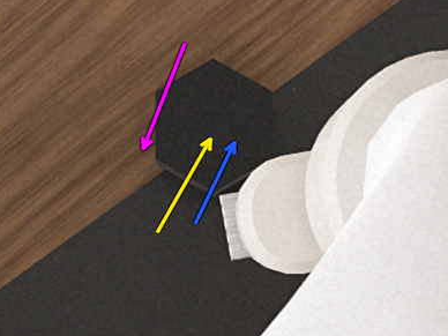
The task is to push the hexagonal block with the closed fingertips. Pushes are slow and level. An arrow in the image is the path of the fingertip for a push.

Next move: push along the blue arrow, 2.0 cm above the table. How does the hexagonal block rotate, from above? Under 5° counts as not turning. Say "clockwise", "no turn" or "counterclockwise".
counterclockwise

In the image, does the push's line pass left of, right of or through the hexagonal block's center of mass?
Right of it

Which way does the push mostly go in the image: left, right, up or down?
up

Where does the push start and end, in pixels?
From (195, 222) to (234, 142)
